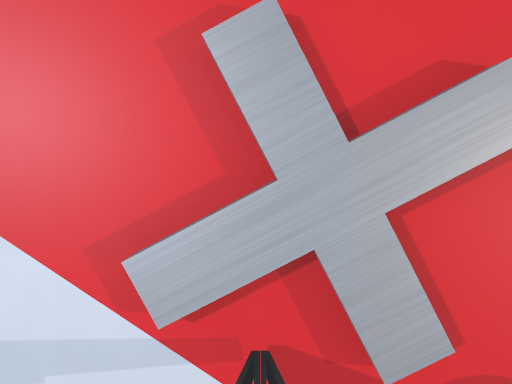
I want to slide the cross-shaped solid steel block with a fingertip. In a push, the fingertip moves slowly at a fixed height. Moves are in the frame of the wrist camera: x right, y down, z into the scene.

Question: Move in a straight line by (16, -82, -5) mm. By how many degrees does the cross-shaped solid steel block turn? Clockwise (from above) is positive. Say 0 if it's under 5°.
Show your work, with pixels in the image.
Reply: The push goes from (260, 361) to (300, 156).
In the image, it goes mostly up.
The center of mass is at (327, 195).
The push's line passes left of the center of mass.
Pushing up, left of the center of mass, turns it clockwise.
Answer: 23
